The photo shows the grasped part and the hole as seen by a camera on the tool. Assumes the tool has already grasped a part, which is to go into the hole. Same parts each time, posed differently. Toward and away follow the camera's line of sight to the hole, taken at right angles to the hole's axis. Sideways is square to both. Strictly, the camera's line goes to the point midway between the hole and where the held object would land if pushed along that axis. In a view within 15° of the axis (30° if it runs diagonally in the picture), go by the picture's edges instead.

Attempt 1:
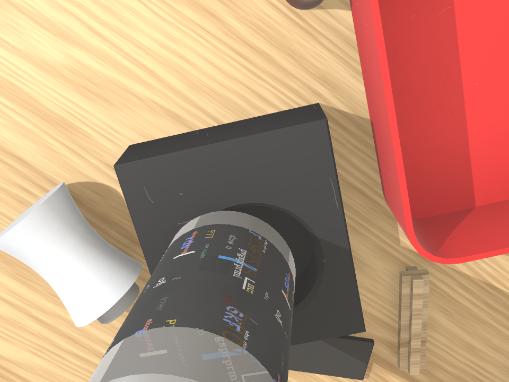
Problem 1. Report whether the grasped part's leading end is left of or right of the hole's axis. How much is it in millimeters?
left, 9.7 mm
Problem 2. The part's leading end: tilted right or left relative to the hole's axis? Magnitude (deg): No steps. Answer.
right, 6 degrees
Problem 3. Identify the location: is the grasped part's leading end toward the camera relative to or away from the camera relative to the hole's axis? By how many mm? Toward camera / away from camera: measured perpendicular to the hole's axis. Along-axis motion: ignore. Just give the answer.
toward, 0.5 mm

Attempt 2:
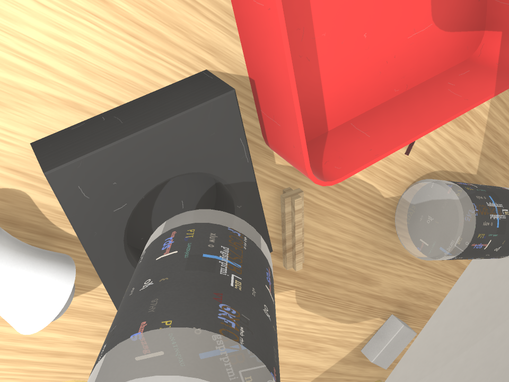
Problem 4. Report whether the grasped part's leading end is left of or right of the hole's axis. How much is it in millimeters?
left, 2.3 mm
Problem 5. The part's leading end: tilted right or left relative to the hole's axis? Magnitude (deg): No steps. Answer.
right, 21 degrees
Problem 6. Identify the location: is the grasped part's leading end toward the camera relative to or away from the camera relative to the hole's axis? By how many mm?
toward, 4.8 mm

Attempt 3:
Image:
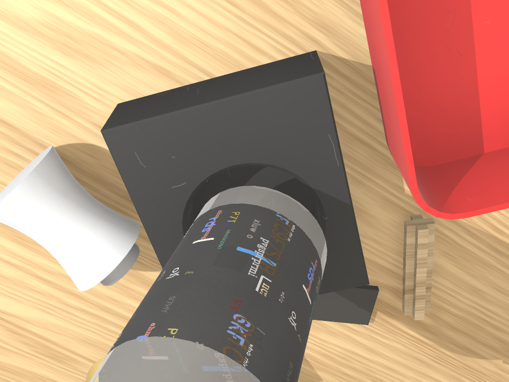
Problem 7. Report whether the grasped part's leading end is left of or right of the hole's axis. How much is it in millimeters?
right, 2.6 mm
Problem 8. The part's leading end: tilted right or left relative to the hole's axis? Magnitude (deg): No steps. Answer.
right, 15 degrees
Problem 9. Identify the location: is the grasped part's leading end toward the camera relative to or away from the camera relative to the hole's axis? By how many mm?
away, 2.2 mm

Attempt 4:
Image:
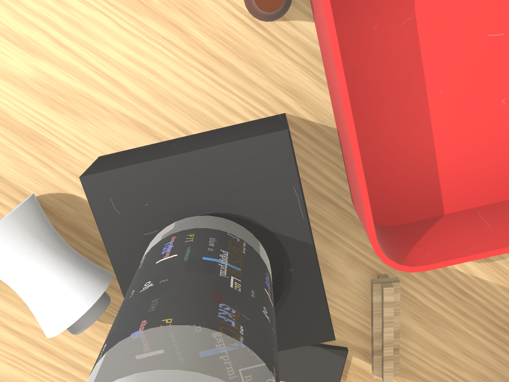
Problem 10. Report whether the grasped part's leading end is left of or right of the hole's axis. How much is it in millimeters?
left, 6.5 mm
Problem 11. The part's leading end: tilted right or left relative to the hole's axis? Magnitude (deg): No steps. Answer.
0 degrees
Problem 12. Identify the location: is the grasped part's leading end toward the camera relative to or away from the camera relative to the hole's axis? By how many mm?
toward, 1.7 mm

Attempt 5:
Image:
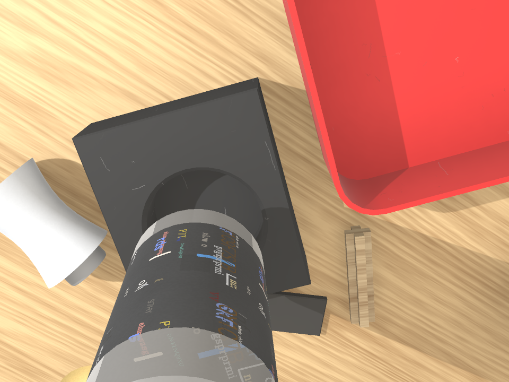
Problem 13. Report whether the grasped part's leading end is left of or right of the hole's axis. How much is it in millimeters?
right, 1.0 mm
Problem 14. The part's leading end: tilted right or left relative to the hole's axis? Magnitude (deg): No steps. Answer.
left, 3 degrees
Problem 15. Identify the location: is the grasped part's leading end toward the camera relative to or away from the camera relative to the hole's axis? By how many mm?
away, 3.9 mm

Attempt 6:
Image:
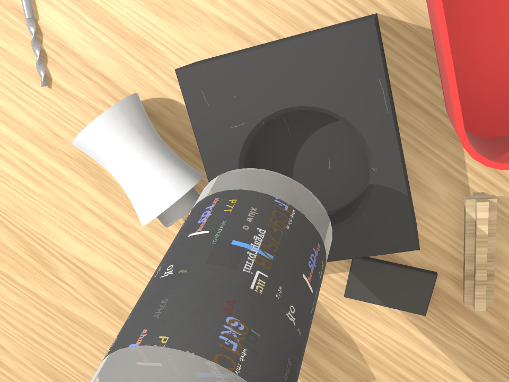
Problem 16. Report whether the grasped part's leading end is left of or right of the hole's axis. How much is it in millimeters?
left, 5.8 mm
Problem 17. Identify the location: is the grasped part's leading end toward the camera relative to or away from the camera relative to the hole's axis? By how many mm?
away, 14.3 mm

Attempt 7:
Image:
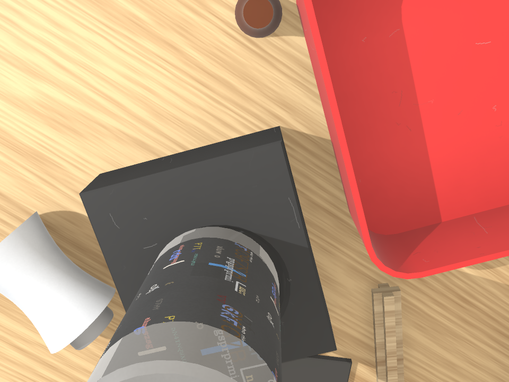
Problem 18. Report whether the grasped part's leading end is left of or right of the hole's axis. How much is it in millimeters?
left, 2.9 mm
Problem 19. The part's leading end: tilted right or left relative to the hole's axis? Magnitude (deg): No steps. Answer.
right, 2 degrees
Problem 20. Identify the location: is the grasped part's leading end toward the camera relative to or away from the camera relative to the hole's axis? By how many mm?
toward, 2.6 mm

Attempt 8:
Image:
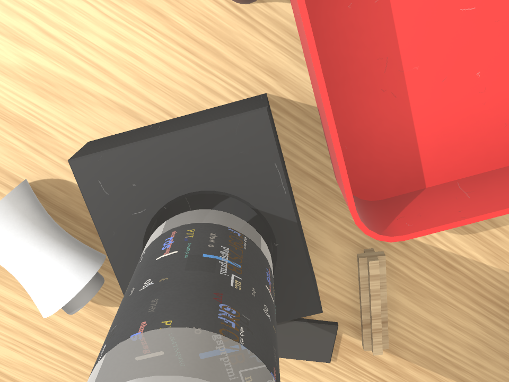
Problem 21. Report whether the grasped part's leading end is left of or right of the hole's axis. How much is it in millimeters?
0.0 mm
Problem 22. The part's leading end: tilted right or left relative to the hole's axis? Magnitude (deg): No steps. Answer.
0 degrees
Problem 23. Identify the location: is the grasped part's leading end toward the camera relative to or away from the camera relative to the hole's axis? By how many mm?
0.0 mm
